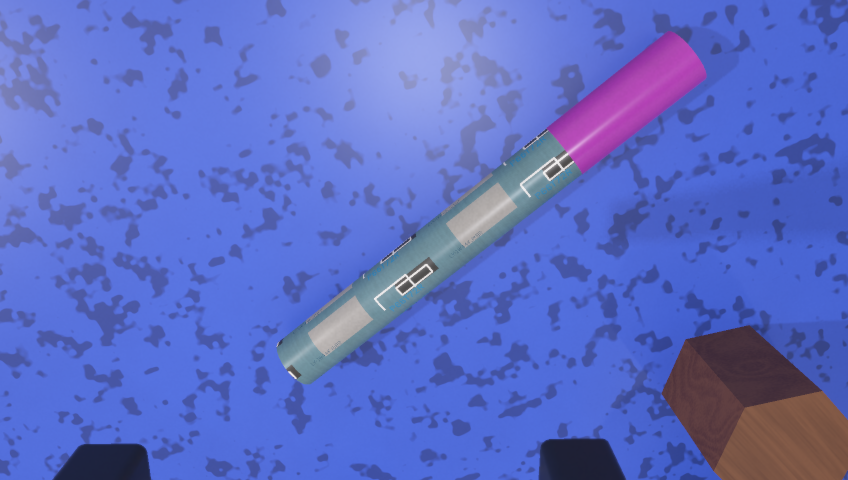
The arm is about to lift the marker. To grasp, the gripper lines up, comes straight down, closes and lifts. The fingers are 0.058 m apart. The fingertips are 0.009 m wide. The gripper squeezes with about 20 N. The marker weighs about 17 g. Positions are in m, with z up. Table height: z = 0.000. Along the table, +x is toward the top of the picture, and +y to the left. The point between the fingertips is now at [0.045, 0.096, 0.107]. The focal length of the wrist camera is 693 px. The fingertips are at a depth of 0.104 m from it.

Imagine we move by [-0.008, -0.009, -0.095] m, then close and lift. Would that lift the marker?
No.

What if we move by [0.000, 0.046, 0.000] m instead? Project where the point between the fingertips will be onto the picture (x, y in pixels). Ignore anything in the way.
[35, 477]

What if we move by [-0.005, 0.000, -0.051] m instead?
[367, 350]
